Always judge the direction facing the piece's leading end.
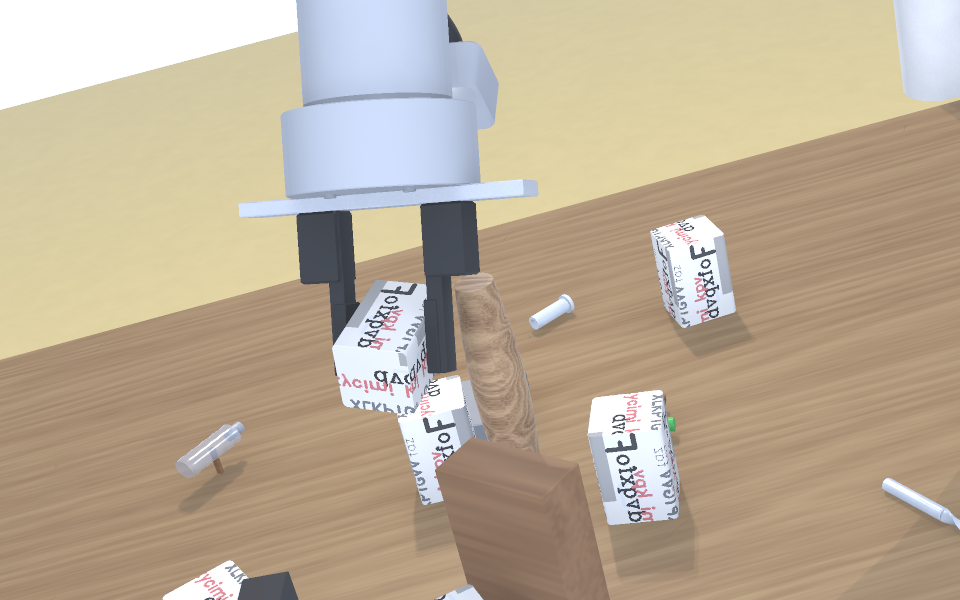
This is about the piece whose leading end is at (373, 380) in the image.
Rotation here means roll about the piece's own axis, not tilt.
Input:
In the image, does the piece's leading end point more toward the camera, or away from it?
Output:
toward
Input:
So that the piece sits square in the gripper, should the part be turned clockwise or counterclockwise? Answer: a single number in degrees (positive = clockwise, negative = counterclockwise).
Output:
-9
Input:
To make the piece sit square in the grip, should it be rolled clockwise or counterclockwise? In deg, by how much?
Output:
9° counterclockwise
